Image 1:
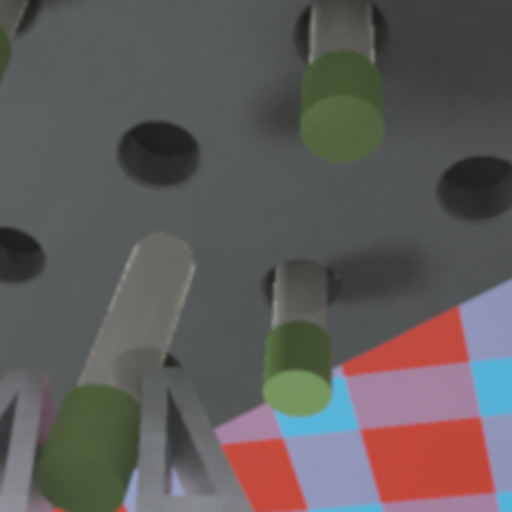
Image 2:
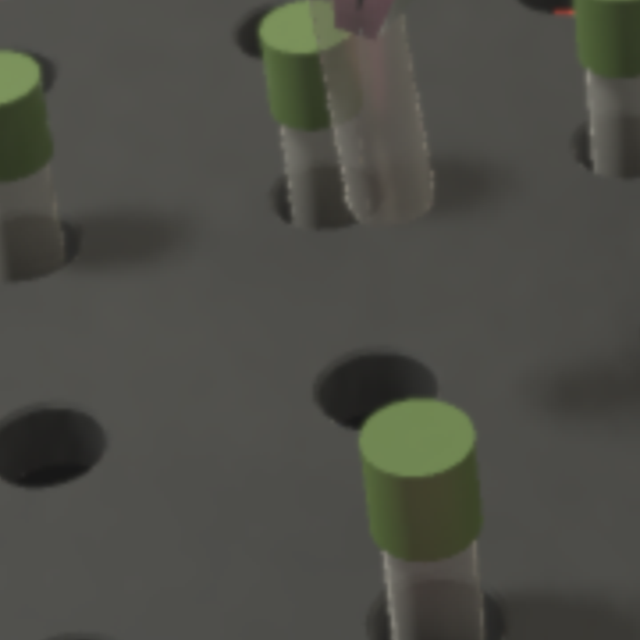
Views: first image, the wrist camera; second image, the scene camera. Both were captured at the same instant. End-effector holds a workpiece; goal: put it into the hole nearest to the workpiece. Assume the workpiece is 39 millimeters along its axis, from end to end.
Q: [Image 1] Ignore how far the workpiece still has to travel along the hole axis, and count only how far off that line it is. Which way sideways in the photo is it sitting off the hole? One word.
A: right
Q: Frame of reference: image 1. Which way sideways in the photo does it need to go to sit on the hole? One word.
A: left
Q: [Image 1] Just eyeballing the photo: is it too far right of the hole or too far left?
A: It's too far right.
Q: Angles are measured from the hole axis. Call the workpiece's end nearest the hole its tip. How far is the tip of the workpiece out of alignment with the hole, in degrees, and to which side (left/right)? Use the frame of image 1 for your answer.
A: 7 degrees, right
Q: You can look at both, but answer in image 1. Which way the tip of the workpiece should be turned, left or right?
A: It should be turned to the left.
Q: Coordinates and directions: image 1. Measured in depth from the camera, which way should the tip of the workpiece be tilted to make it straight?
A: Toward the camera
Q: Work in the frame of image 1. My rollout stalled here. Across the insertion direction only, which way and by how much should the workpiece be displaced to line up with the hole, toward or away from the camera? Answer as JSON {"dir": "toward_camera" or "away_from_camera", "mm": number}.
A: {"dir": "away_from_camera", "mm": 1.7}
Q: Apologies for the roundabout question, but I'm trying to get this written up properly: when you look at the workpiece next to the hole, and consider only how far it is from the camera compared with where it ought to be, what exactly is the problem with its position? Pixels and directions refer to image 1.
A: It's too close to the camera
